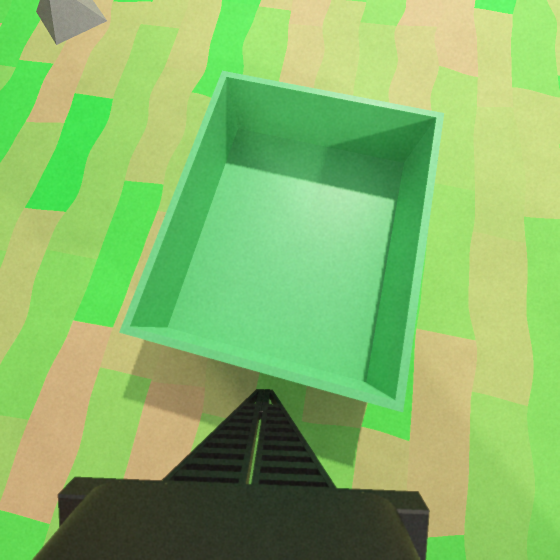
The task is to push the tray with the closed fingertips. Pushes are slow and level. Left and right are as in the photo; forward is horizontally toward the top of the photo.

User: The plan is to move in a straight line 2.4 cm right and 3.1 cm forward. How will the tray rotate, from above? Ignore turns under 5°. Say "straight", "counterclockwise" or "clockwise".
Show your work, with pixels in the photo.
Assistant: The push goes from (264, 392) to (306, 335).
In the photo, it goes mostly up.
The center of mass is at (294, 233).
The push's line passes right of the center of mass.
Pushing up, right of the center of mass, turns it counterclockwise.
Answer: counterclockwise
